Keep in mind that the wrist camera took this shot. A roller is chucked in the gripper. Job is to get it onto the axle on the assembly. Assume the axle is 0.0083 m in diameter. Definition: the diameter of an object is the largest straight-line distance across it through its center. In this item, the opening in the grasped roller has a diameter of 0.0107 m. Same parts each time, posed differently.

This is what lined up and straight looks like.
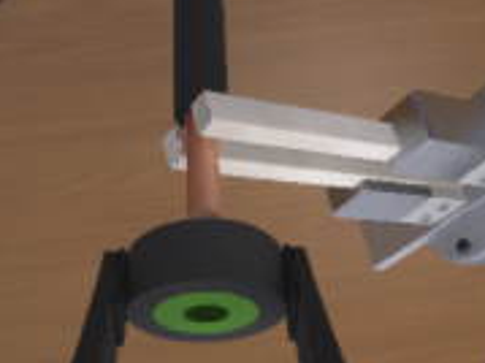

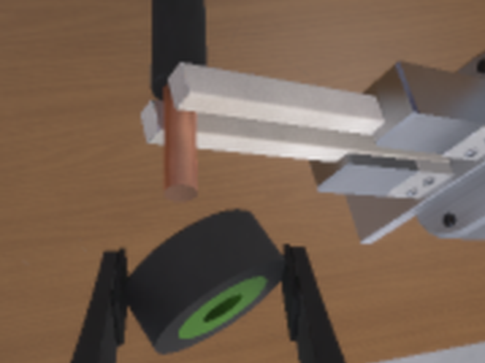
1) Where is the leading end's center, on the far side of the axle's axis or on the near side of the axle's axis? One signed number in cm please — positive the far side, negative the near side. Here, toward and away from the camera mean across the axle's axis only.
0.47
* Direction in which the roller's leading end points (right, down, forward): [-0.54, -0.78, 0.33]

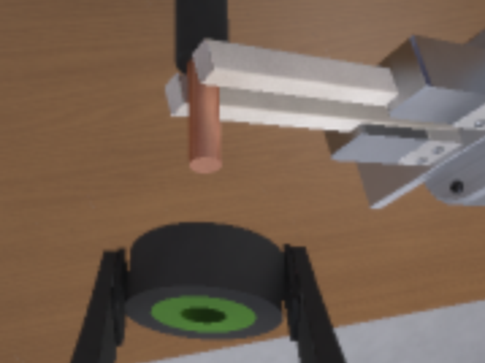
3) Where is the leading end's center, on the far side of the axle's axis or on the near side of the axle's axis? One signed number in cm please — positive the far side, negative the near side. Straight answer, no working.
-0.16
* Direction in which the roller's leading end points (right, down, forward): [0.06, -0.90, 0.43]

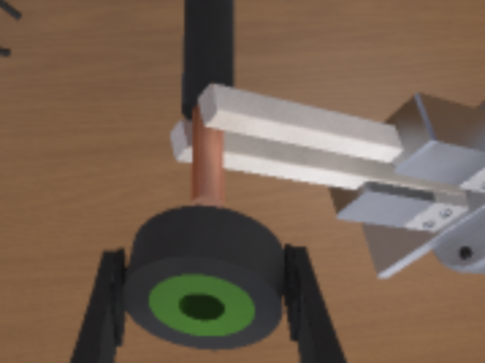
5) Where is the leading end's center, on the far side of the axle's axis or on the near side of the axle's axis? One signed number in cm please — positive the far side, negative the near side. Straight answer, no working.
-0.13
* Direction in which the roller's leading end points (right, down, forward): [0.11, -0.76, 0.64]

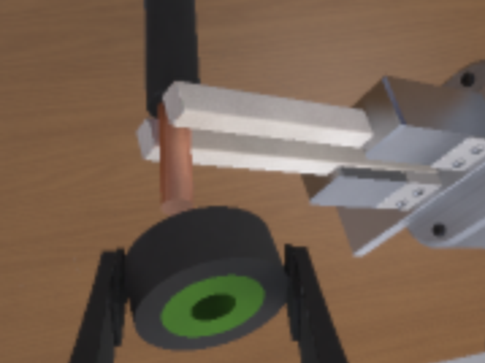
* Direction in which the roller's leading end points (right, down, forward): [-0.25, -0.77, 0.59]

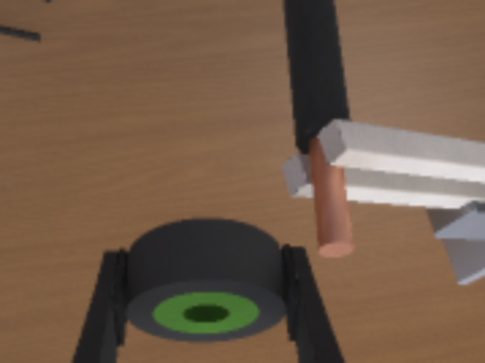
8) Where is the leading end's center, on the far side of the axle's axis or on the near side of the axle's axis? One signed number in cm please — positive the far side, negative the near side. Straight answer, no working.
-0.42
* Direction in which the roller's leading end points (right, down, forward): [-0.03, -0.88, 0.48]
